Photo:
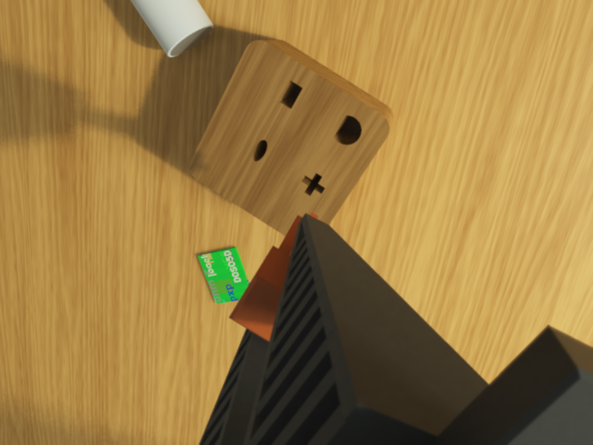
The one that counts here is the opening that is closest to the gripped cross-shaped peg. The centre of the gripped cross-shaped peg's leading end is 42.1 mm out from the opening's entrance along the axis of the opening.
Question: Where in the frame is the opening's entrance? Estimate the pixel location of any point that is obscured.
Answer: [313, 184]

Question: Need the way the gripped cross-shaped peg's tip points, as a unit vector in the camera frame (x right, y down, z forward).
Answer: [0.17, -0.31, 0.94]

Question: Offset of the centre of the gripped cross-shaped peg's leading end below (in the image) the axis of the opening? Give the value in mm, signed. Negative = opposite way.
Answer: 3.4

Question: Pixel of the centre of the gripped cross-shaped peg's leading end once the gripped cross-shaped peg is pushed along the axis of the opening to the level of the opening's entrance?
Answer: [327, 192]

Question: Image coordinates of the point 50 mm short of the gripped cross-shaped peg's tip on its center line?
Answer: [281, 282]

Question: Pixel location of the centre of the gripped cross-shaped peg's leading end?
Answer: [308, 224]

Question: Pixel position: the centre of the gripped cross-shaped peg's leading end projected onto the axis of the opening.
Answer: [290, 214]

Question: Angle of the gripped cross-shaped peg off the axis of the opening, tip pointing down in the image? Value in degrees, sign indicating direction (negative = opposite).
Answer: 1

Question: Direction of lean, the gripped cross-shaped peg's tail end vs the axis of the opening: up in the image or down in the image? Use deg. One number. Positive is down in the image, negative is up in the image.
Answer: -1

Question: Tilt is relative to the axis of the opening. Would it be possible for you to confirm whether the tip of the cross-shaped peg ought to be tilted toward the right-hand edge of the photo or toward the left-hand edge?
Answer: It ought to be tilted toward the right-hand edge.

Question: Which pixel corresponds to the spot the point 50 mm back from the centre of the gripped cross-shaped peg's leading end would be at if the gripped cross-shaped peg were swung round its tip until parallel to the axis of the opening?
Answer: [271, 285]

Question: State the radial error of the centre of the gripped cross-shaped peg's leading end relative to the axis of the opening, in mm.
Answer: 7.4 mm
